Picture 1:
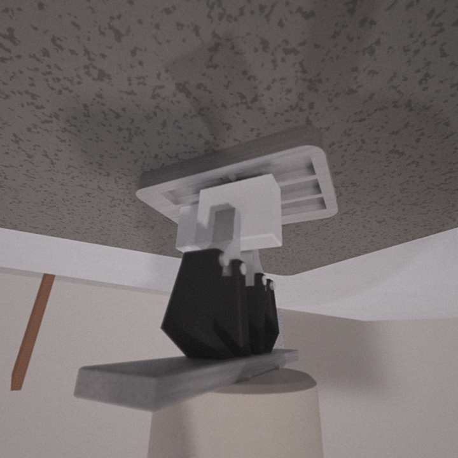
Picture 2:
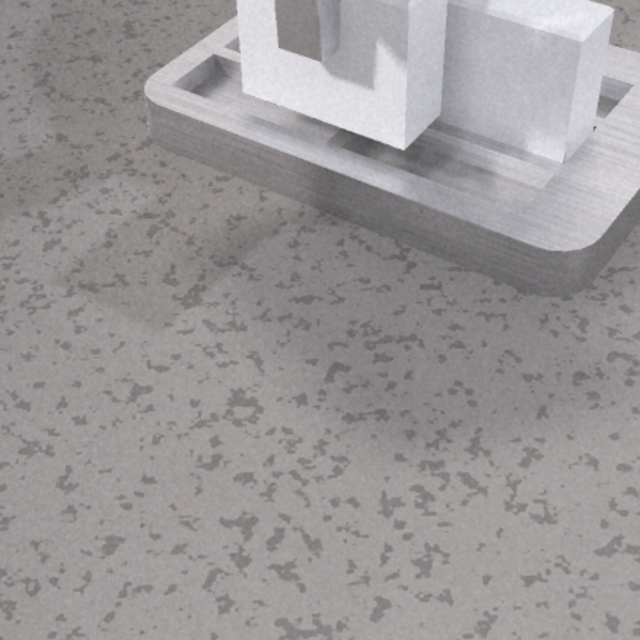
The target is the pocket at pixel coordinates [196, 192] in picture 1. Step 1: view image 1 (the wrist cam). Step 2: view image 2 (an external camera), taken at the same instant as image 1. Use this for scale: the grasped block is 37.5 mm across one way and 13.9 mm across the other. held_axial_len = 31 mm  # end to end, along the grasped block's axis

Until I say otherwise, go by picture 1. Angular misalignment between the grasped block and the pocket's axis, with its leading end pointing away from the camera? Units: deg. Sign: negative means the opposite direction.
1
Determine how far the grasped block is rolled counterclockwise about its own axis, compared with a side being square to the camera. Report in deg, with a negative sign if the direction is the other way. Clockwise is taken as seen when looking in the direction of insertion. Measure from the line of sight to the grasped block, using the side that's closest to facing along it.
25
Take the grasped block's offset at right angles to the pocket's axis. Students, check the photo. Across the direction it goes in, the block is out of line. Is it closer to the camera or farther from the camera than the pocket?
Closer
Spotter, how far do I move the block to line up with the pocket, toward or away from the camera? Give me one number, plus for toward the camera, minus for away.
-11 mm
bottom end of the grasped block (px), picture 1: [239, 188]
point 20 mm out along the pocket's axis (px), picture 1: [192, 226]
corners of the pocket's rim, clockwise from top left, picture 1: [159, 193], [221, 177], [234, 192], [175, 205]
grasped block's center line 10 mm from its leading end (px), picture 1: [239, 206]
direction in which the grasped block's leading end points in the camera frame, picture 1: [0.05, -0.91, 0.42]
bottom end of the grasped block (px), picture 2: [340, 106]
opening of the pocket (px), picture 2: [447, 159]
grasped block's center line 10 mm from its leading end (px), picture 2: [340, 62]
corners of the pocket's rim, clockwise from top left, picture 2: [340, 147], [380, 111], [556, 172], [520, 213]
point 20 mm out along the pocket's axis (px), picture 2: [454, 67]
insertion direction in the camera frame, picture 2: [0.01, 0.73, 0.69]
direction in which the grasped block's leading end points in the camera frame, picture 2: [0.03, 0.71, 0.71]
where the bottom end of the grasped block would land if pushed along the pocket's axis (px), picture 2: [340, 117]
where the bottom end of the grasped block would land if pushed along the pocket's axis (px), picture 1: [239, 184]
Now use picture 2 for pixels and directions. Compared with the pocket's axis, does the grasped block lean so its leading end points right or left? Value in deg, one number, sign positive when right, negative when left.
1
